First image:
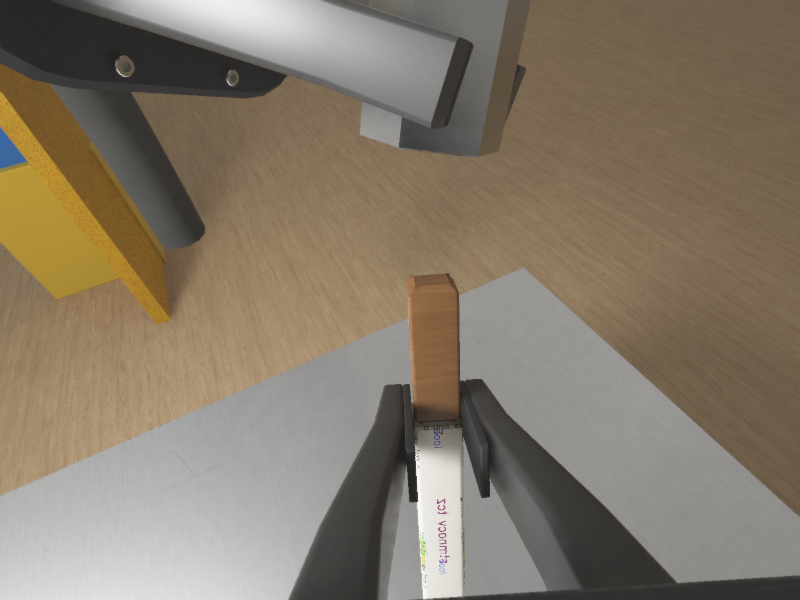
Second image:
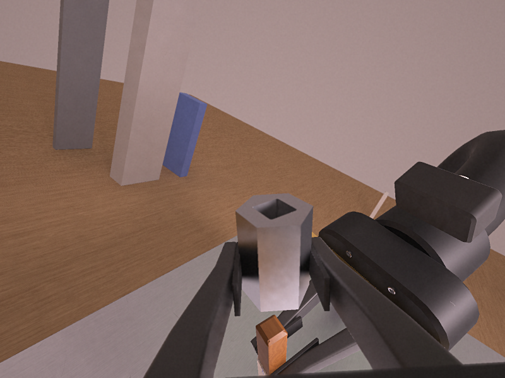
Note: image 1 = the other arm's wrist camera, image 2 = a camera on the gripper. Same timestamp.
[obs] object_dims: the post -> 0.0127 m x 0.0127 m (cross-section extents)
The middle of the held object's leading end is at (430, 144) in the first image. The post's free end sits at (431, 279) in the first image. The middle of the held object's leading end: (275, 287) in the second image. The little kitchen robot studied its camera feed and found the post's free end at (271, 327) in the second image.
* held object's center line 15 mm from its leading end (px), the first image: (441, 67)
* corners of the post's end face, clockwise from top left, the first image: (409, 274), (448, 272), (454, 285), (411, 287)
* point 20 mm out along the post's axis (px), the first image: (428, 200)
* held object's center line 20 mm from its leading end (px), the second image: (275, 251)
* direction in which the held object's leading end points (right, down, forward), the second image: [0.05, 0.91, 0.40]
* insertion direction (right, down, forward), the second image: [0.05, 0.81, 0.58]
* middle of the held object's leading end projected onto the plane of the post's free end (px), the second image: (275, 323)
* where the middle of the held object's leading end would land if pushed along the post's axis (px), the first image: (435, 283)

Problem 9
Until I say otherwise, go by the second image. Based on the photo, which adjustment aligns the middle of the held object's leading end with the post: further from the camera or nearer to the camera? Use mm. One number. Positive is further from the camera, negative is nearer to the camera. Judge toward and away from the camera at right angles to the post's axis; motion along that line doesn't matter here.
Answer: -2.4

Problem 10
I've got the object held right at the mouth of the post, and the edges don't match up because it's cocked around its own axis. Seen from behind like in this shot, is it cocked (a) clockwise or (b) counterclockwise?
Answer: b

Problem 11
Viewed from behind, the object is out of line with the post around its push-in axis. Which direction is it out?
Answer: Counterclockwise

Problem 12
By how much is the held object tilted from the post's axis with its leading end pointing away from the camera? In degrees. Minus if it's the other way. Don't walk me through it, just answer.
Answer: -12

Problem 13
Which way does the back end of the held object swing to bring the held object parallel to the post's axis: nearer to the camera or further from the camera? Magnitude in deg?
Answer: nearer, 12 degrees

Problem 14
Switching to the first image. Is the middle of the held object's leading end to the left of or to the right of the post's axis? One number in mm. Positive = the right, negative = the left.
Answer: 1.0
